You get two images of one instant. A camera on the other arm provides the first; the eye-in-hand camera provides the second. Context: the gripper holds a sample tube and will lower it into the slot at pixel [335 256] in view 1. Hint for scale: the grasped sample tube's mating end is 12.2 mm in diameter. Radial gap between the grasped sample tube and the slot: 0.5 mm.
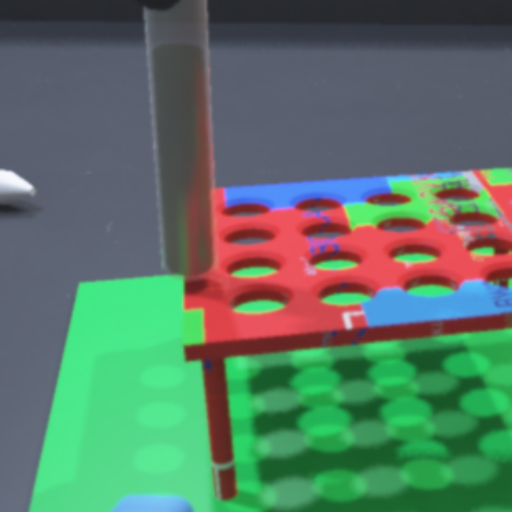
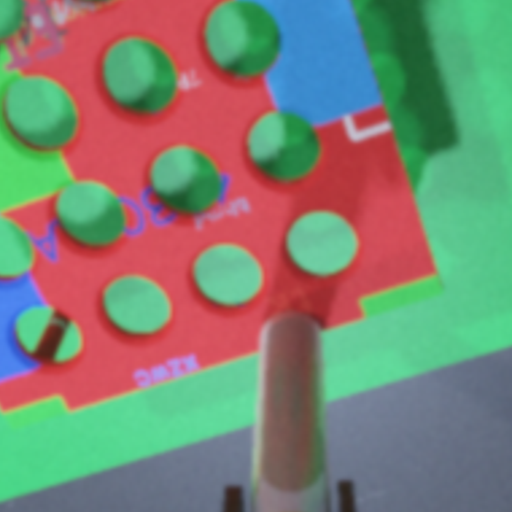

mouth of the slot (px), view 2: [185, 185]
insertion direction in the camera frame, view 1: [-0.01, 0.92, 0.40]
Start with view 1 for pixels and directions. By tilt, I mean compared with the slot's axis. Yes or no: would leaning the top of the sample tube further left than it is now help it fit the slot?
yes
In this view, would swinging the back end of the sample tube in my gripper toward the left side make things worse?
No
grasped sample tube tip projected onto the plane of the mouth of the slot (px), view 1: [191, 282]
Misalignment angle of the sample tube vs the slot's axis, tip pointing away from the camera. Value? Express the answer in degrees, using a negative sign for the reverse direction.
+4
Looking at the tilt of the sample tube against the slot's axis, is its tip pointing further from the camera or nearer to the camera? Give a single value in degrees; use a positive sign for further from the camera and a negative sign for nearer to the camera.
+4
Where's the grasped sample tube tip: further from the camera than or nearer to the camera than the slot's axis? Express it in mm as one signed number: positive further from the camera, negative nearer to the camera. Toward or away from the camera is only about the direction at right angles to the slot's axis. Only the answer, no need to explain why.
-9.1
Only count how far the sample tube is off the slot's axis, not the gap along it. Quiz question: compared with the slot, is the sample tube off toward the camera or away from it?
Toward it
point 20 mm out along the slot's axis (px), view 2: [171, 226]
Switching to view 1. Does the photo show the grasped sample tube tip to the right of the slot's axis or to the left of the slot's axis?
left
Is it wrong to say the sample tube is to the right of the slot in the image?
Yes
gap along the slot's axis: 3.0 mm
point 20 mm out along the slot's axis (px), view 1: [331, 177]
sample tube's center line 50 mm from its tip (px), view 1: [178, 52]
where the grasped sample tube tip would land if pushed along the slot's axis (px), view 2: [292, 332]
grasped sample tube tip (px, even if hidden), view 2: [291, 339]
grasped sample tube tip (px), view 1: [190, 270]
